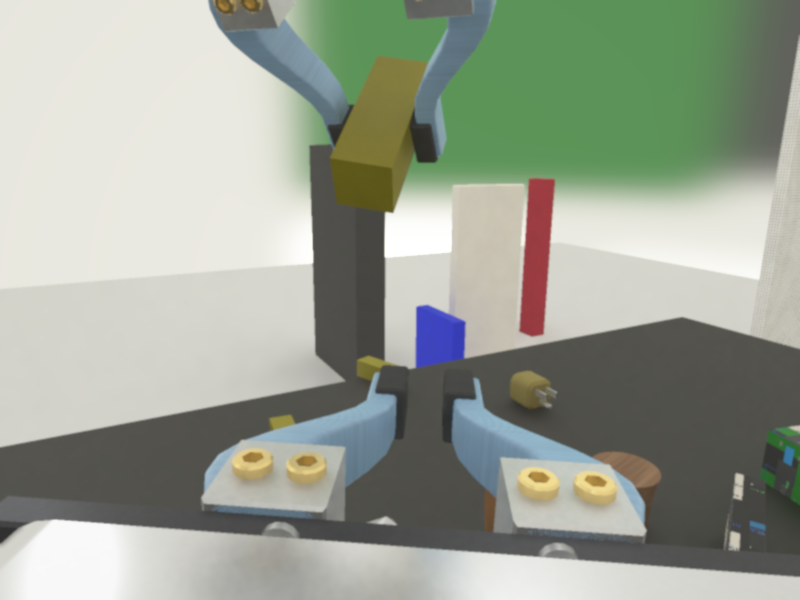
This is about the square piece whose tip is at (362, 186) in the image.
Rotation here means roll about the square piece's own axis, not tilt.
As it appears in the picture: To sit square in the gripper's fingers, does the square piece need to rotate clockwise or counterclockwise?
Counterclockwise
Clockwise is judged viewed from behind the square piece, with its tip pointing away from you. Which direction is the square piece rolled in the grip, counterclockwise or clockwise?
Counterclockwise
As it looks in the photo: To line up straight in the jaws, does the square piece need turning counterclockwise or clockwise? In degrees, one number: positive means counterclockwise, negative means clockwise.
11
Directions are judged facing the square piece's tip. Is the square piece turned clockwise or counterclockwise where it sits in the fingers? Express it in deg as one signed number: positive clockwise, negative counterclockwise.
11
